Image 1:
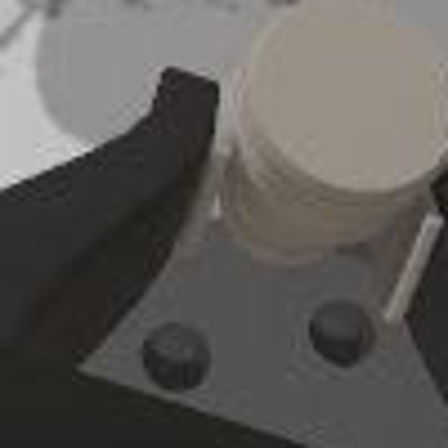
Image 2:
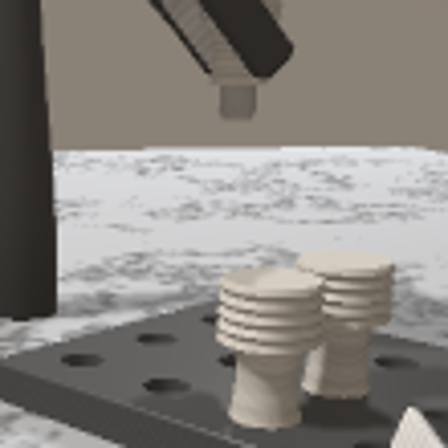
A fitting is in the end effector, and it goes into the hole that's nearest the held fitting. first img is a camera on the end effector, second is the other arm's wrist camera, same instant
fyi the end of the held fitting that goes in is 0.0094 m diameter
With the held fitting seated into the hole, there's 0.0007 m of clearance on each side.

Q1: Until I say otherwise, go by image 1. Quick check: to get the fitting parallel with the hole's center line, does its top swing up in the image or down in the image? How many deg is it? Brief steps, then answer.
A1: Tip at (266, 228)
30 mm back along its center line: (335, 124)
If it were straight, that would be at (339, 122)
The difference has a component of 1.8 px down in the image
At about 9.49 px/mm, that's 1.8 / 9.49 = 0.2 mm
Its top leans asin(0.2 / 30) = 0° that way
Answer: 0°
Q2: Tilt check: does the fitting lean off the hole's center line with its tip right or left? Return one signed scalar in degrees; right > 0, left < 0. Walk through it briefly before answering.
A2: Tip at (266, 228)
30 mm back along its center line: (335, 124)
If it were straight, that would be at (339, 122)
The difference has a component of 4.4 px left
At about 10.07 px/mm, that's 4.4 / 10.07 = 0.4 mm
Its top leans asin(0.4 / 30) = 1° that way, so its tip points right
Answer: 1
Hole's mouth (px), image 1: (176, 357)
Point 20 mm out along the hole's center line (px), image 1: (202, 319)
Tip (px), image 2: (236, 119)
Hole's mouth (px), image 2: (220, 320)
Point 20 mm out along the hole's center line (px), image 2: (224, 247)
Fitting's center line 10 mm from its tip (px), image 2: (238, 79)
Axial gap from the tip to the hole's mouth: 53.6 mm
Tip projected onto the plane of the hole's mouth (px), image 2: (227, 320)
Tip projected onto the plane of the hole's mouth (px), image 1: (183, 348)
